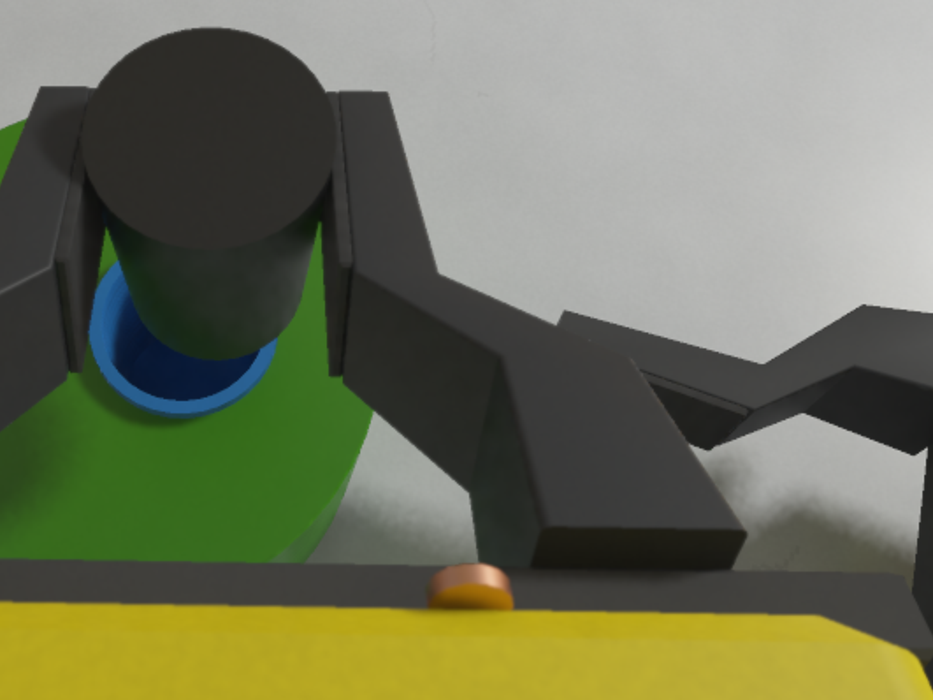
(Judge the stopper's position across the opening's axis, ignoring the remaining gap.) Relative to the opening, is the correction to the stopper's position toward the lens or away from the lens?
Away from the lens

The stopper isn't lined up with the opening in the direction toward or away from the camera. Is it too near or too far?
Too near

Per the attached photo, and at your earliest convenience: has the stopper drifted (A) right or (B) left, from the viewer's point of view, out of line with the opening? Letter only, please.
A

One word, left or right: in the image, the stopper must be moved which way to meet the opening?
left
